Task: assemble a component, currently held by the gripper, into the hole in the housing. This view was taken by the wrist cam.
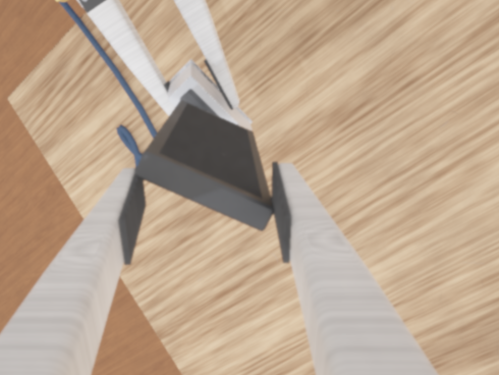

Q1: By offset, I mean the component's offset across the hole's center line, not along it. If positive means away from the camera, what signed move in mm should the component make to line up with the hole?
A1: +3.2 mm
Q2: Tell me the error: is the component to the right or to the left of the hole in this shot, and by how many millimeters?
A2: To the right, 1.1 millimeters
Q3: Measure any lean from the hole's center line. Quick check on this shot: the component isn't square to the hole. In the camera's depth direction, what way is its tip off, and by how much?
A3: Away from the camera, 8°
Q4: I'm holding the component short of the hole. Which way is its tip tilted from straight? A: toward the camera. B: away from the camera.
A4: B
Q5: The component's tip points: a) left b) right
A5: b
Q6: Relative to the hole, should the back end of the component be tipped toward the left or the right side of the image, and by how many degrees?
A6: Toward the right side, 3 degrees
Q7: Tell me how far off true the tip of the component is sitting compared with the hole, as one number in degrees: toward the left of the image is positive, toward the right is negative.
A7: -3°
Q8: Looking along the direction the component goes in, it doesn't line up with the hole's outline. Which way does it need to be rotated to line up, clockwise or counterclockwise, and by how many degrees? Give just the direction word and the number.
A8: clockwise 22
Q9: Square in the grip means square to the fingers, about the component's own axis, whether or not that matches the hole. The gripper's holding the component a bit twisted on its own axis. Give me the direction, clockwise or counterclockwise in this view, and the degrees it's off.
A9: Clockwise, 26°
